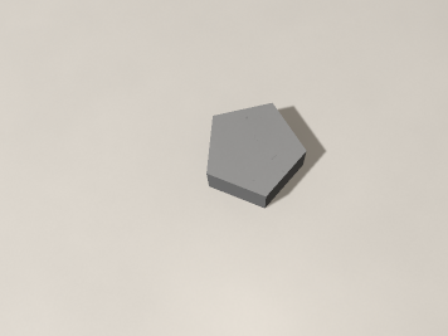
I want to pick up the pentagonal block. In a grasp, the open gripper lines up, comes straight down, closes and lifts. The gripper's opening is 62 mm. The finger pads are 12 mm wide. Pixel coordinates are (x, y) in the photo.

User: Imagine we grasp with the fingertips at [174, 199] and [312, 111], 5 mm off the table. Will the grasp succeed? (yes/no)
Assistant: yes
